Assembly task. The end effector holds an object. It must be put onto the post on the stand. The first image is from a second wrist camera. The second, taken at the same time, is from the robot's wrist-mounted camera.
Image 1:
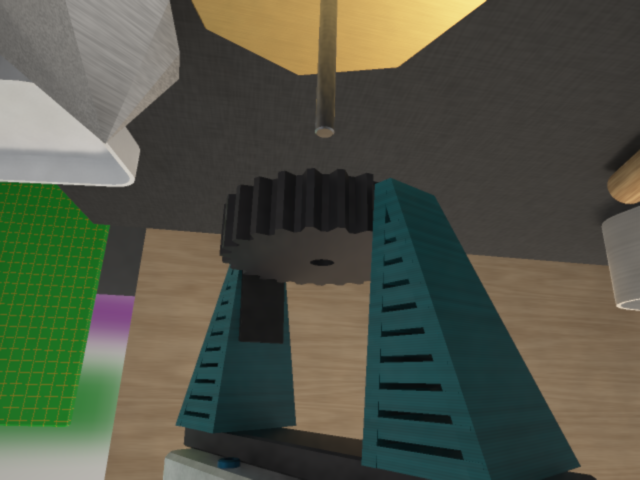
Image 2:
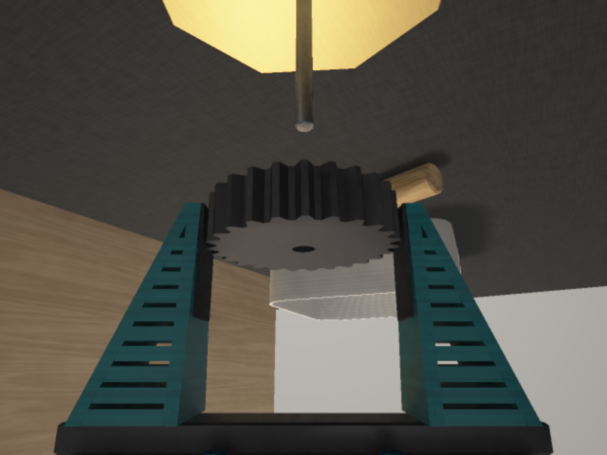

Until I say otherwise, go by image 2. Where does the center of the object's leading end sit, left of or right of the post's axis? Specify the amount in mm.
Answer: Left, 0.5 mm

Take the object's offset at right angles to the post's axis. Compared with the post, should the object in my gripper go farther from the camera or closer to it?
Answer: It should go closer to the camera.

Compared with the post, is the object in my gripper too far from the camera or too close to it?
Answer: It's too far from the camera.

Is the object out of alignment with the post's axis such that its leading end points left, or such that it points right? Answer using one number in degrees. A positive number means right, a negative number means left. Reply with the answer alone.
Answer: -1

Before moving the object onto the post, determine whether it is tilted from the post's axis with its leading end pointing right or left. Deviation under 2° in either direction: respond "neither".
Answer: neither
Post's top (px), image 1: (324, 133)
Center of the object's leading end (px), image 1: (322, 214)
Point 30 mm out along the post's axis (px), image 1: (320, 242)
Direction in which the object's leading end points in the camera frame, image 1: [0.02, -0.94, 0.33]
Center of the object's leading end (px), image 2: (302, 203)
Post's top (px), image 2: (304, 127)
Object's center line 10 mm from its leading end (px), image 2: (303, 240)
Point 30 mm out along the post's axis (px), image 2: (304, 230)
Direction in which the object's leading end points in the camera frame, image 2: [-0.02, -0.94, 0.33]
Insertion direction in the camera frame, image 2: [0.00, -0.94, 0.33]
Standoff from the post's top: 22.5 mm
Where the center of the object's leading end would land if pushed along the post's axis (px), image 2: (302, 129)
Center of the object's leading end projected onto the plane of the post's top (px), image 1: (325, 135)
